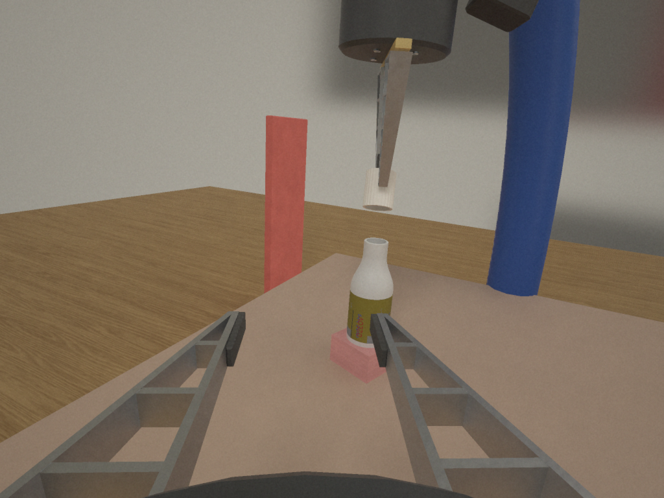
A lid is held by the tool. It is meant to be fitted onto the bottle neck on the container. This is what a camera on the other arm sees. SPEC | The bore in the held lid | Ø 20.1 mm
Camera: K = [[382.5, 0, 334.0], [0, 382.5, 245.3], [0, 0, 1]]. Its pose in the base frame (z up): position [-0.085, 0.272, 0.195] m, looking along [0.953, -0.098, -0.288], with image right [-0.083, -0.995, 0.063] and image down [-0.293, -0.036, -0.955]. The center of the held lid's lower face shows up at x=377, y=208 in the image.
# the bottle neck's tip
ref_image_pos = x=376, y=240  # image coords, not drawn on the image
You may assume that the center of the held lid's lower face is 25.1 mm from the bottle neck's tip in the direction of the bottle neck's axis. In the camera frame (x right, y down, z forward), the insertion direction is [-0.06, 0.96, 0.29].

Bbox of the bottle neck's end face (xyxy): [364, 237, 388, 244]
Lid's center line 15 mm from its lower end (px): x=379, y=189
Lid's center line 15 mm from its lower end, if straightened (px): x=379, y=189
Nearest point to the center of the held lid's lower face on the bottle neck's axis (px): x=379, y=210
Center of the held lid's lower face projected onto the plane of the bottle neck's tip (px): x=374, y=238
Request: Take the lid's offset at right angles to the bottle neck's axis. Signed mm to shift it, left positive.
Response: -1.6 mm
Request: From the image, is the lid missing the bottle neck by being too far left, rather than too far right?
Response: Yes
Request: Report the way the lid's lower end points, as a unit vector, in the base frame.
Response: [-0.36, 0.09, -0.93]
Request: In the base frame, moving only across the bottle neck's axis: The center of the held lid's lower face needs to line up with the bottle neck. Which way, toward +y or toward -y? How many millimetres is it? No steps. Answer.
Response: +y, 0.1 mm
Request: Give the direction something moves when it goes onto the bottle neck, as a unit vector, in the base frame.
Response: [0.00, 0.00, -1.00]
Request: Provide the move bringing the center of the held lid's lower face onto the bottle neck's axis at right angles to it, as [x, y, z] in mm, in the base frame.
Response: [-8.3, 0.1, 0.0]
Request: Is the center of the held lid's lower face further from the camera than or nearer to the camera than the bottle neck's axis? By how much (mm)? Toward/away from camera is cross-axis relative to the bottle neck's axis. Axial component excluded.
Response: Hard to tell from this view: probably between 2.0 mm further and 15.0 mm further. A closer look or another angle would help.
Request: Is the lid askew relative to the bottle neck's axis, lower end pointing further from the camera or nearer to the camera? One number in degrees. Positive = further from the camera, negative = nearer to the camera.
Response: -21.7
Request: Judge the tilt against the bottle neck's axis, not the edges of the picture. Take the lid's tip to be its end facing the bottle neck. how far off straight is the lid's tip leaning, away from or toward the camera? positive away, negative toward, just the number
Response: -21.7°
